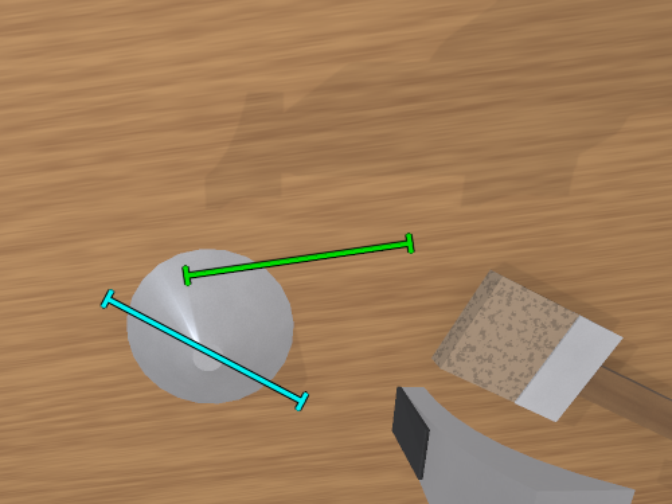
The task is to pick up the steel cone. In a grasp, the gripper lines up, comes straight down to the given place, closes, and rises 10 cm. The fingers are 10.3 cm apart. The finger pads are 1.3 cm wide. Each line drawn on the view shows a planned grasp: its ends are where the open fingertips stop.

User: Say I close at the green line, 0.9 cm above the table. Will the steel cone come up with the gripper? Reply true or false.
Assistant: false
